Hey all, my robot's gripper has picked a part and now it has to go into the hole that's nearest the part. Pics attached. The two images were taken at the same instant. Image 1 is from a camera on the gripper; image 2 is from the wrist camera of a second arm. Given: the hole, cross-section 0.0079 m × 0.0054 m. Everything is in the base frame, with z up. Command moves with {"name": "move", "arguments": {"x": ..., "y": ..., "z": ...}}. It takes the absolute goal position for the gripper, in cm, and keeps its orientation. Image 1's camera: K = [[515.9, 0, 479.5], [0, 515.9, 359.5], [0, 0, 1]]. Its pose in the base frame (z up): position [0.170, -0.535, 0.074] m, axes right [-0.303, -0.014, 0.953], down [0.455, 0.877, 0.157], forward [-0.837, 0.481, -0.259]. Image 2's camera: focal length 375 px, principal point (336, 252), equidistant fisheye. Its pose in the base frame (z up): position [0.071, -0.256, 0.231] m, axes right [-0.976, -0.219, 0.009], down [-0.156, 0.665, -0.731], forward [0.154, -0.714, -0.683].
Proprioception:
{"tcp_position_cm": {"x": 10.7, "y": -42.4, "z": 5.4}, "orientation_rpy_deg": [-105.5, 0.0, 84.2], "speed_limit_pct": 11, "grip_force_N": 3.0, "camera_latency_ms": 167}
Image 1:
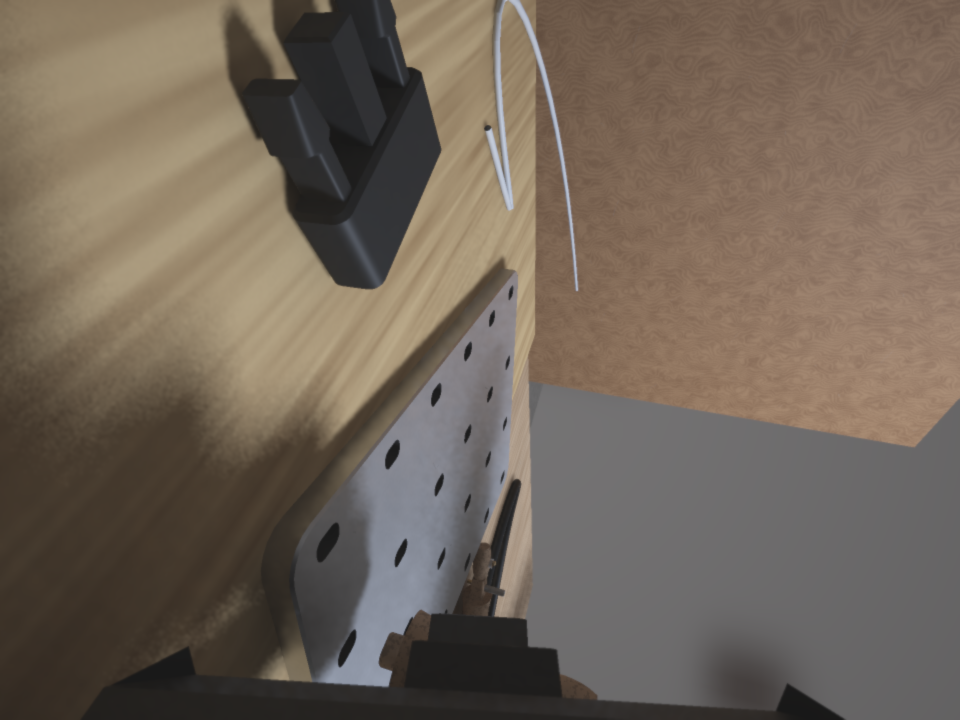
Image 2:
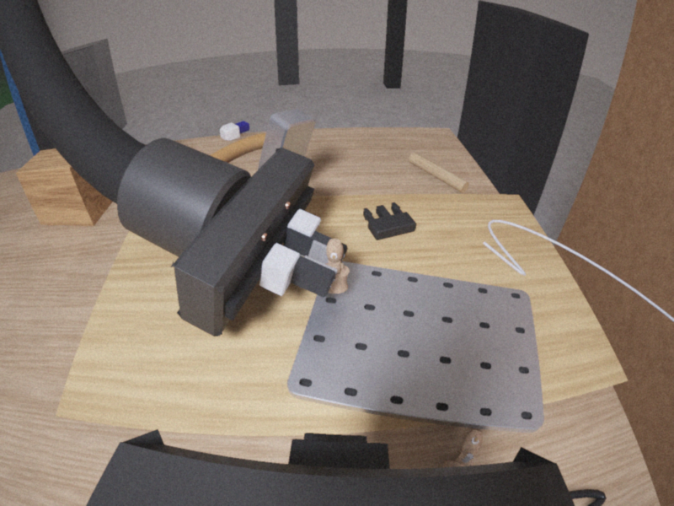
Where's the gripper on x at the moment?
10.7 cm
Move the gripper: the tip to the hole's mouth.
{"name": "move", "arguments": {"x": 10.8, "y": -42.2, "z": 4.5}}
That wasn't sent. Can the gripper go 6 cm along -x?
{"name": "move", "arguments": {"x": 4.7, "y": -42.4, "z": 5.4}}
